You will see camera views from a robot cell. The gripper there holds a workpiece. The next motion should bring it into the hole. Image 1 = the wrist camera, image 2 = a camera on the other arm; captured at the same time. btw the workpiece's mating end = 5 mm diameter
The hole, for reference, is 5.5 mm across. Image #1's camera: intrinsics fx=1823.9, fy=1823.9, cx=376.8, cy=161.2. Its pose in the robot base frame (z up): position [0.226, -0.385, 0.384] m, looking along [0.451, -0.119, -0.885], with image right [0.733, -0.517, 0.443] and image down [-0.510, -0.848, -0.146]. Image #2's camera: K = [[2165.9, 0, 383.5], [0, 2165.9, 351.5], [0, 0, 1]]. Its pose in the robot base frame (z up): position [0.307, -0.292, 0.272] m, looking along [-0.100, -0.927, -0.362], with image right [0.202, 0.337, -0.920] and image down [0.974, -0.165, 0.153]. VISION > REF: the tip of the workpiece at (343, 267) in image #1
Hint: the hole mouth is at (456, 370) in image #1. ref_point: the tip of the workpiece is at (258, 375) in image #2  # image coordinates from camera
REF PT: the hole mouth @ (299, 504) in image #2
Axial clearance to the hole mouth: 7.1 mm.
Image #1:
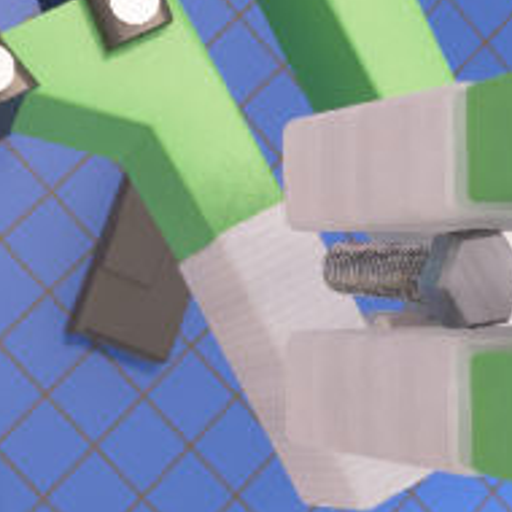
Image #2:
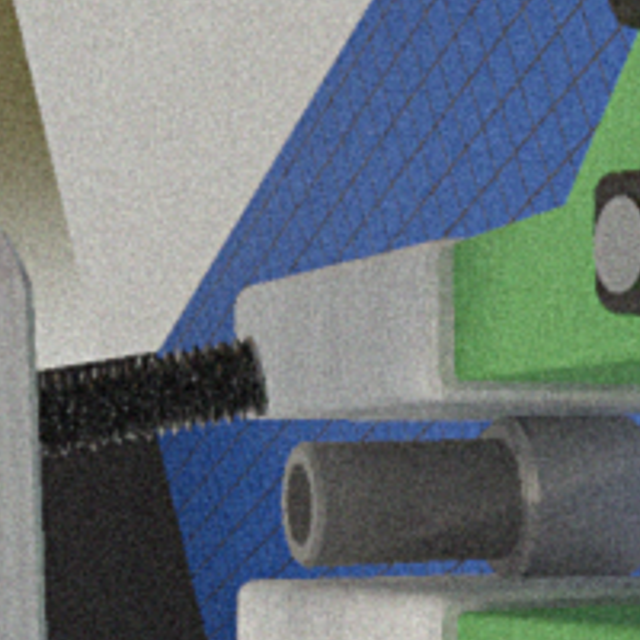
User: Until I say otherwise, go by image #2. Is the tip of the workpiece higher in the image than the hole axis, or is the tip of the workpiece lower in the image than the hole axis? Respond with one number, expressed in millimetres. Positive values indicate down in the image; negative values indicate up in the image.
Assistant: -8
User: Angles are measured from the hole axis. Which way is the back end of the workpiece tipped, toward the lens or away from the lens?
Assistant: Away from the lens
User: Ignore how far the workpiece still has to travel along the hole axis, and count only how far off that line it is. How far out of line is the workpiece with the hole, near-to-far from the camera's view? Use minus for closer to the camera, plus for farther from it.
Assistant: -15 mm
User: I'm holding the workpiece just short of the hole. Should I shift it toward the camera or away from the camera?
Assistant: I should shift it away from the camera.
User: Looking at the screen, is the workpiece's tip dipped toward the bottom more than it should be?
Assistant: No
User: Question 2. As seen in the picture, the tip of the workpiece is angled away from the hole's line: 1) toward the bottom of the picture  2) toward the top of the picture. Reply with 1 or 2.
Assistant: 2
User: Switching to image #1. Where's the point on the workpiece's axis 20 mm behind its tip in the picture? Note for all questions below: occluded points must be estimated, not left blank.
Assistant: (469, 278)
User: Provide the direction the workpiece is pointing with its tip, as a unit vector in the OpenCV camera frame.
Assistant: [-0.53, 0.00, 0.85]
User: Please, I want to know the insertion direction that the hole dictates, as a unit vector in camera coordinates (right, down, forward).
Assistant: [-0.33, 0.07, 0.94]
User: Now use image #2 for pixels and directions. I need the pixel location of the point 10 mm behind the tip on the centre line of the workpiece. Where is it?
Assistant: (89, 408)
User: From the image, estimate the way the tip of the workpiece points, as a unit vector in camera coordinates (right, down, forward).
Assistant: [0.96, -0.19, 0.20]
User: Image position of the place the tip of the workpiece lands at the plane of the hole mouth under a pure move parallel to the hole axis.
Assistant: (373, 373)
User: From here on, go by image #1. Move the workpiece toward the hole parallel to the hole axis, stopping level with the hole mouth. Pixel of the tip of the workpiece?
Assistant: (320, 268)
